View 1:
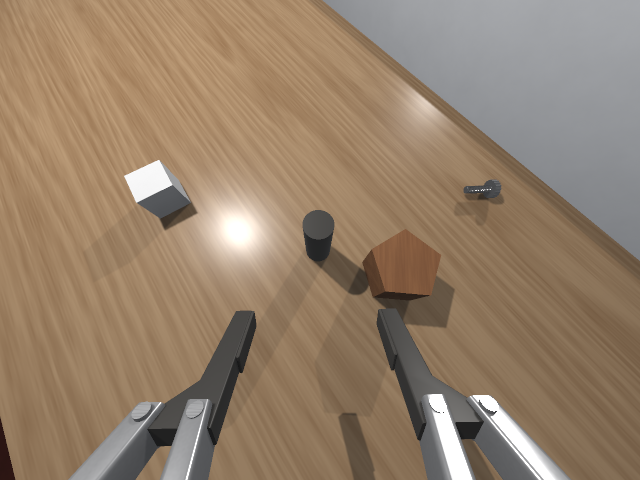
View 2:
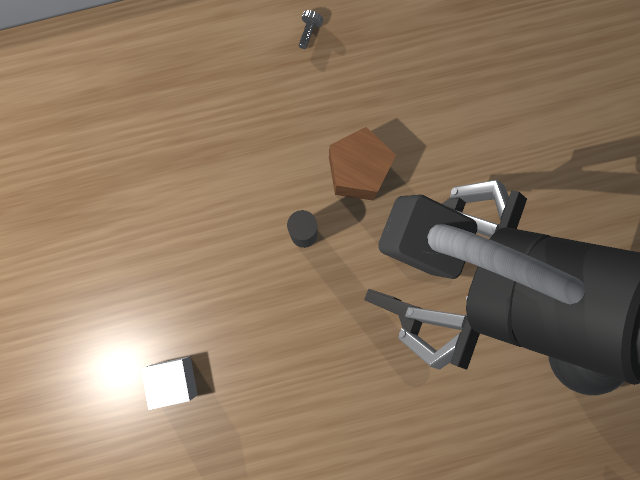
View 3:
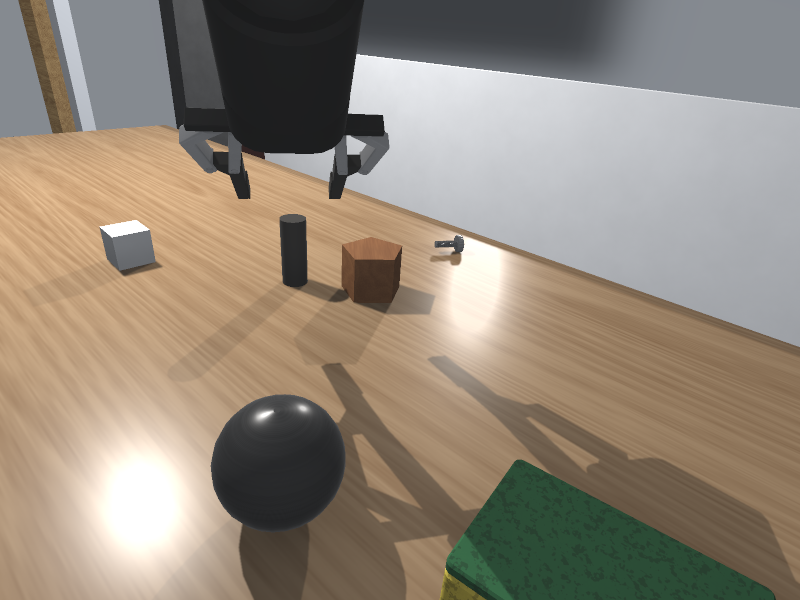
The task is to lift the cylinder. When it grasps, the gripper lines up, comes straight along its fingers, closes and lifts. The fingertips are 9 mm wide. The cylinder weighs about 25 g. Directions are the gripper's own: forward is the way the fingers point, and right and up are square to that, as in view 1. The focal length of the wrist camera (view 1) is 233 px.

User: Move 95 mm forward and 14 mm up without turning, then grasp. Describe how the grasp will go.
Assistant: It's held firmly, and lifts cleanly.

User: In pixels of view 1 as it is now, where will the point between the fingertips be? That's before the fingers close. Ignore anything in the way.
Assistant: (316, 219)

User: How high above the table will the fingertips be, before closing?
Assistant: 49 mm

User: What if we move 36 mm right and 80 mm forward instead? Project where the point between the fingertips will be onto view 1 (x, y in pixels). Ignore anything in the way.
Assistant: (362, 242)

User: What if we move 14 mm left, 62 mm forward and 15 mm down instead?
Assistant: (297, 271)

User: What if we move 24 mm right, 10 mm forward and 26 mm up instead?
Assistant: (369, 257)

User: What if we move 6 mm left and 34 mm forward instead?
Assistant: (306, 276)

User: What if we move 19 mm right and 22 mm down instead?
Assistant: (354, 349)

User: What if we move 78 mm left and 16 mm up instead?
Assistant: (136, 291)

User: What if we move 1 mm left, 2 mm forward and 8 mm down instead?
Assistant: (314, 326)

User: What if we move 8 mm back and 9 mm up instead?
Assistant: (316, 315)
